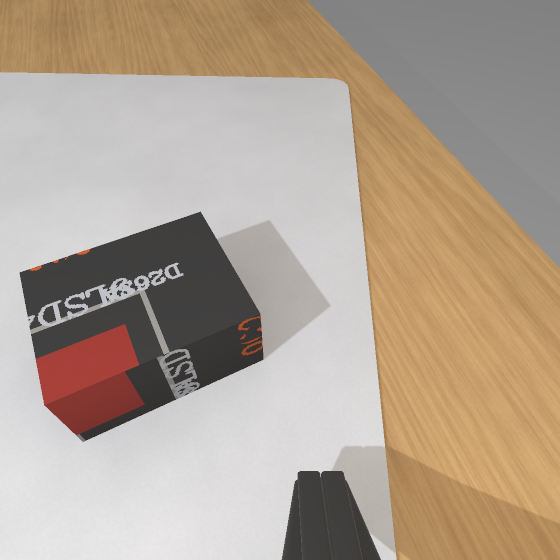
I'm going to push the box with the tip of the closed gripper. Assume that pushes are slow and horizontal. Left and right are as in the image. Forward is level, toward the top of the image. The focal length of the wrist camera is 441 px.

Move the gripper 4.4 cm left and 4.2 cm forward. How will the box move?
It slides along with almost no turn.

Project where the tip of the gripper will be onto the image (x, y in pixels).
(175, 351)

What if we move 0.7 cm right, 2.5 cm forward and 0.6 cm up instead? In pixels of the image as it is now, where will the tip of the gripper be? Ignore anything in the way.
(342, 392)
